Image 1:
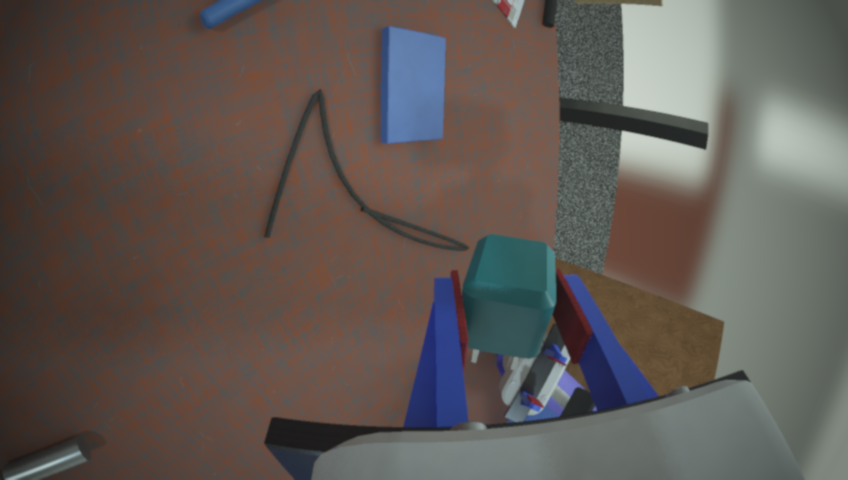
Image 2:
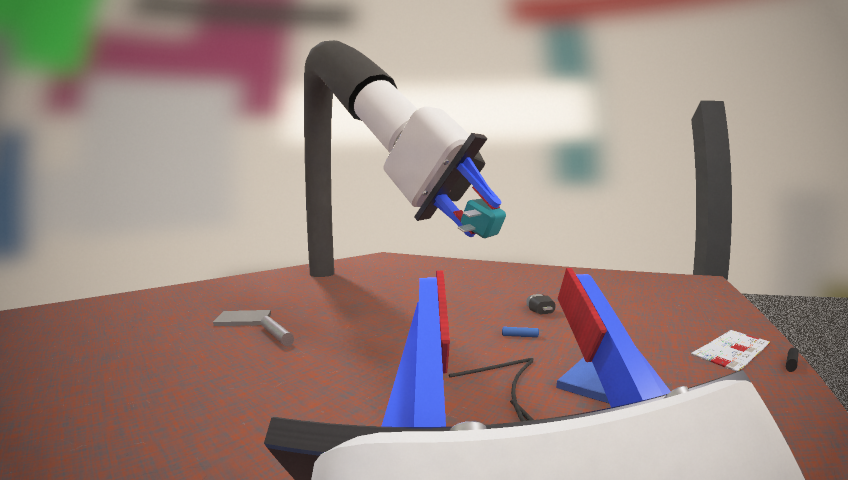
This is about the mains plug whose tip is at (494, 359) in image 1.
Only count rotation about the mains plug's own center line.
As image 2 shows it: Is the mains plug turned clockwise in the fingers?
No
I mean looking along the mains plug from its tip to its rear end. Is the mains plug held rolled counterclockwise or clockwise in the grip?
Counterclockwise
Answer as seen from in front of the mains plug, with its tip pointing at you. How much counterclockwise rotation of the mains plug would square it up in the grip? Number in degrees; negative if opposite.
-18
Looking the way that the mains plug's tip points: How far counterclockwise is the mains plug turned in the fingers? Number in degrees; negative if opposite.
-18
